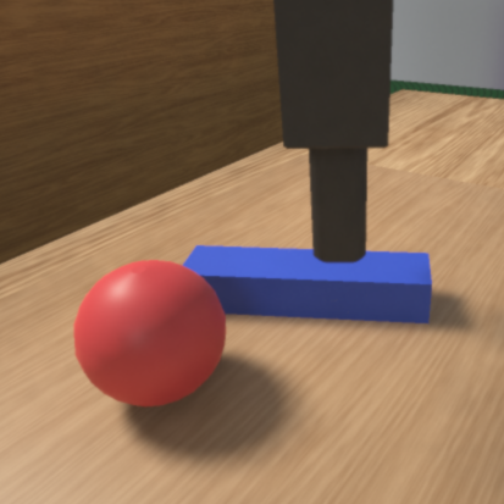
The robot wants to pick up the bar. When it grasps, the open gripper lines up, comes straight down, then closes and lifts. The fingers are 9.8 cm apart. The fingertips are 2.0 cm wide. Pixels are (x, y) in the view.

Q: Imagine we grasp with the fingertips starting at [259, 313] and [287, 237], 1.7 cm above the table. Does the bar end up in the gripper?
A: Yes
